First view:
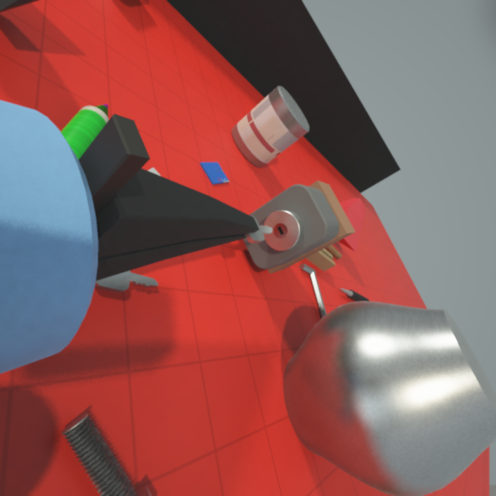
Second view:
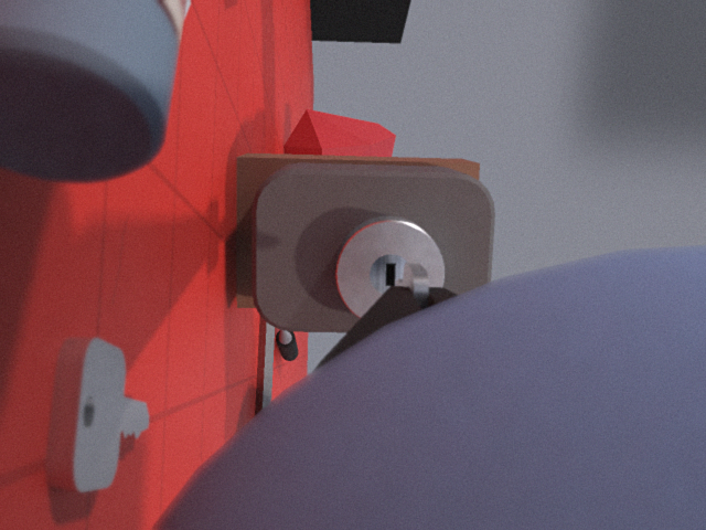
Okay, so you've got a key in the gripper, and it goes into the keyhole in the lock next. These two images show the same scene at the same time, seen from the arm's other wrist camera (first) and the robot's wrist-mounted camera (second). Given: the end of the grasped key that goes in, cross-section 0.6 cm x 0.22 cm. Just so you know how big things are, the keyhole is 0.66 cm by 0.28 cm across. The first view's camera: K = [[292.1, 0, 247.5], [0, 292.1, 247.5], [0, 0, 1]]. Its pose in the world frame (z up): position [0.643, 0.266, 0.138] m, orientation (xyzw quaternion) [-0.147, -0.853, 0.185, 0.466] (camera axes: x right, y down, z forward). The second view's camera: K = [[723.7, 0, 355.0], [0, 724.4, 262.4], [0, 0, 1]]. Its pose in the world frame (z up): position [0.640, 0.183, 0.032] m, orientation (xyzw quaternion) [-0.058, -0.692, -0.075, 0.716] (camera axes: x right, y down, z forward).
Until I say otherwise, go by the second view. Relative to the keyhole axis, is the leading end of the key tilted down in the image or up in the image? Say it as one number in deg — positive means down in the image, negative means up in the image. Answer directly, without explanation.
1

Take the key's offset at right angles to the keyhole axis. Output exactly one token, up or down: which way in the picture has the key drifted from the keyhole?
up

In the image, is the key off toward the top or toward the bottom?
Top
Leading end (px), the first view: [270, 229]
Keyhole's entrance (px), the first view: [280, 230]
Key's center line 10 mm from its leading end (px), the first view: [264, 229]
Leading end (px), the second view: [399, 283]
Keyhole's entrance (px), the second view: [390, 274]
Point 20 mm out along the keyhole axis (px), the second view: [396, 290]
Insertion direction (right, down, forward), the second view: [-0.03, -0.19, 0.98]
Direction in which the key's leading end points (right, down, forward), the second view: [-0.06, -0.16, 0.98]
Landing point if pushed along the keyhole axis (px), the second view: [394, 270]
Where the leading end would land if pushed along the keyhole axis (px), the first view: [280, 228]
